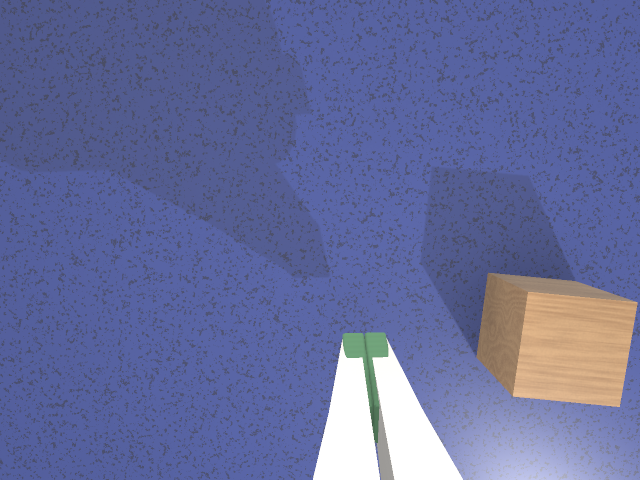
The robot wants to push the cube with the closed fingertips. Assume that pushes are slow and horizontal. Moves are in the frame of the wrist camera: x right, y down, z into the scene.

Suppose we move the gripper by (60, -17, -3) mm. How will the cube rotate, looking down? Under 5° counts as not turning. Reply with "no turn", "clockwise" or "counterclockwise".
clockwise

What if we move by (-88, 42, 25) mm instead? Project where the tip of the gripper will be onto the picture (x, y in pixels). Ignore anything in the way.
(153, 432)
